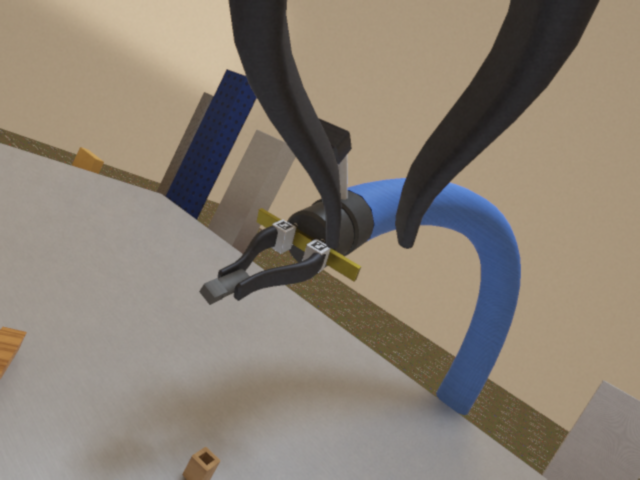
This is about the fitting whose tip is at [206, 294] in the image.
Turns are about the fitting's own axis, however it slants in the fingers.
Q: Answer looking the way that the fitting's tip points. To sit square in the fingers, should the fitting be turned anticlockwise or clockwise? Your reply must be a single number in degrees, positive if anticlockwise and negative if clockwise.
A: -19
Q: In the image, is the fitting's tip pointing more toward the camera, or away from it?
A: toward
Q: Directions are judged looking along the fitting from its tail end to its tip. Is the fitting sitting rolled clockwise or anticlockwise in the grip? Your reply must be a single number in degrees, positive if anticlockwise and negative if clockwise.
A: 19
